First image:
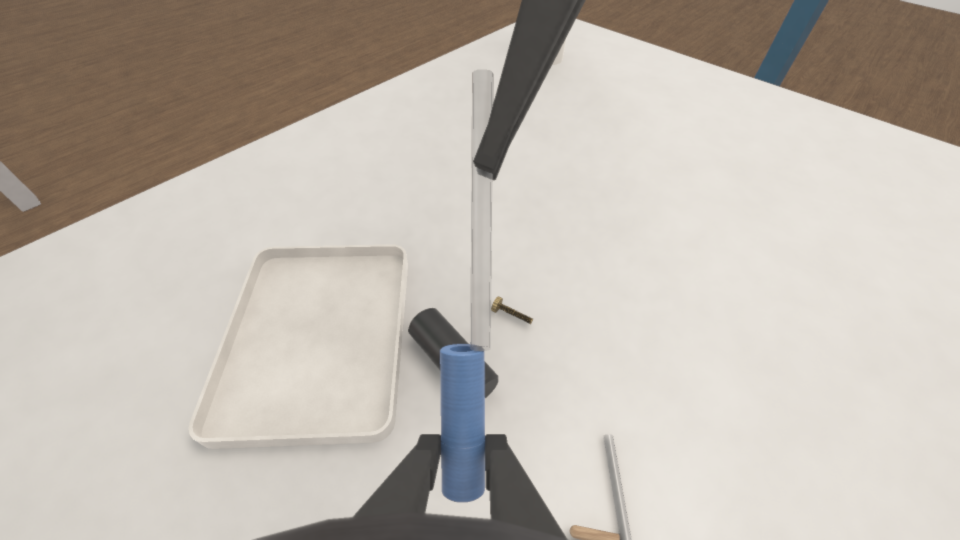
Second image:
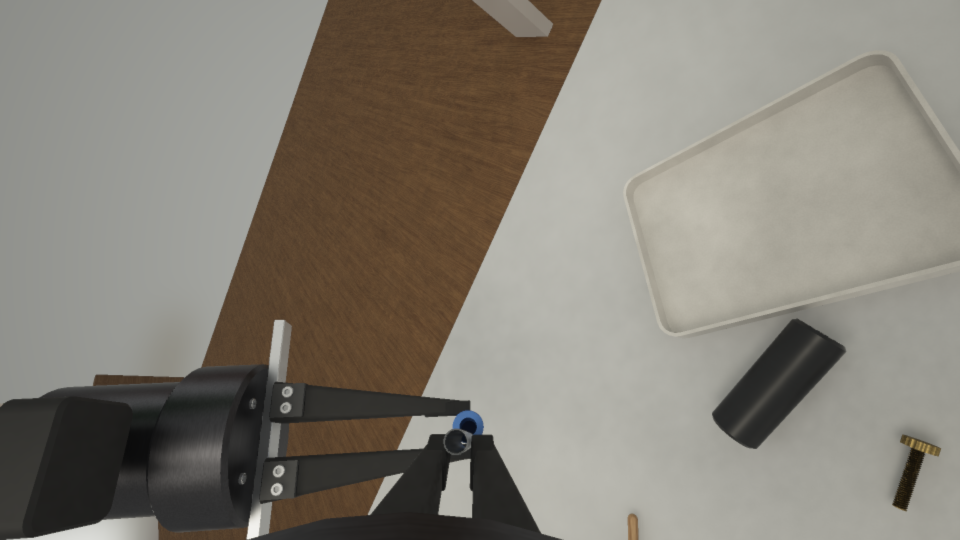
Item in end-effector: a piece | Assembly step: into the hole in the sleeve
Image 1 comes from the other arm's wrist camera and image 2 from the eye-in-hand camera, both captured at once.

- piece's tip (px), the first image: x=480, y=348
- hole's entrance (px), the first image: x=462, y=348
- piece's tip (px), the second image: x=467, y=440
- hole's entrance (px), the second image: x=468, y=426
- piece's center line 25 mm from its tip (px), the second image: x=465, y=440
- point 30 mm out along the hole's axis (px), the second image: x=466, y=423
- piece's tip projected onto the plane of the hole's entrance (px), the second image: x=467, y=440
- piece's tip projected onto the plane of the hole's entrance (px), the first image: x=480, y=349
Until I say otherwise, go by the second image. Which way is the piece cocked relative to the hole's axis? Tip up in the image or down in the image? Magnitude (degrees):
1° up
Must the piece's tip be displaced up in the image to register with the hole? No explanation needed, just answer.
yes
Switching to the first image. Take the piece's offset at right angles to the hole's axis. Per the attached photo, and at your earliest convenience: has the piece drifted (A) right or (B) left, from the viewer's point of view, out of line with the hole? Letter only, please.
A
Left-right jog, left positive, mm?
6 mm
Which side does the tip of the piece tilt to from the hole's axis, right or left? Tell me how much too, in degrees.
1° left
